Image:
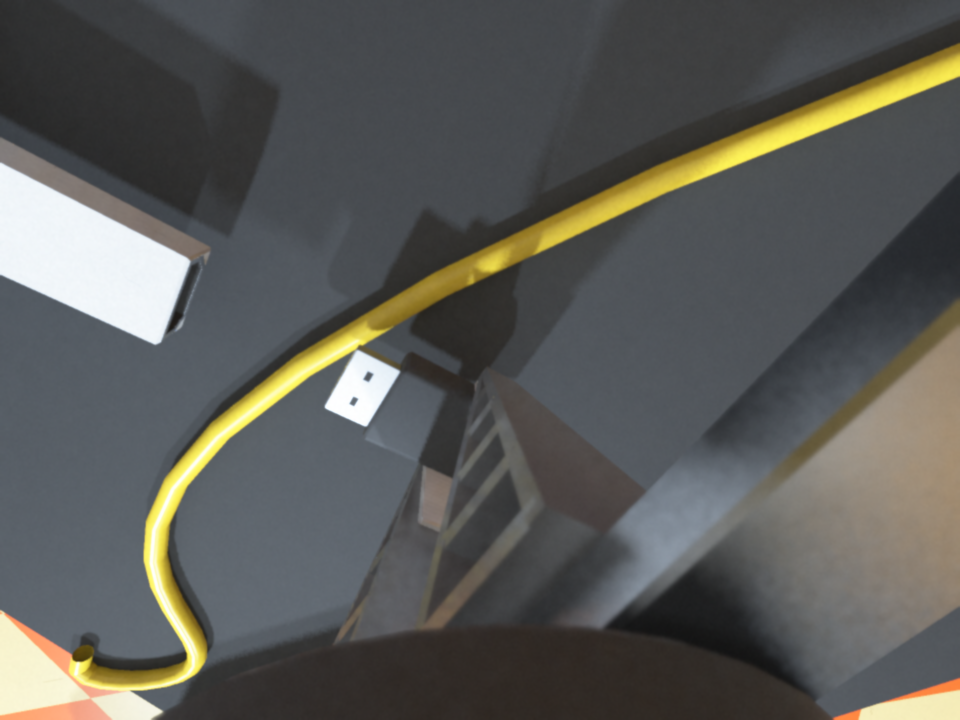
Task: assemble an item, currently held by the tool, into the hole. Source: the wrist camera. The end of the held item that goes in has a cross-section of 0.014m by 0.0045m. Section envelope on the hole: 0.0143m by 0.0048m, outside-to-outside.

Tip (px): (342, 373)
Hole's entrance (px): (185, 296)
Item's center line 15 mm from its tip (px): (412, 407)
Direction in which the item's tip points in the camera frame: [-0.85, -0.46, -0.28]
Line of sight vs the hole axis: 74 degrees
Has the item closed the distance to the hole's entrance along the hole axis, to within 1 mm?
No
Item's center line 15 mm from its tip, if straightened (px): (412, 407)
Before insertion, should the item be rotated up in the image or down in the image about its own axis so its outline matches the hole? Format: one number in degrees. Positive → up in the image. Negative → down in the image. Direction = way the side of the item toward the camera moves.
0
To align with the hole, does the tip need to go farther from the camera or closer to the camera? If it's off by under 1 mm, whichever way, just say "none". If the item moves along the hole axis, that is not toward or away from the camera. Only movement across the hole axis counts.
none
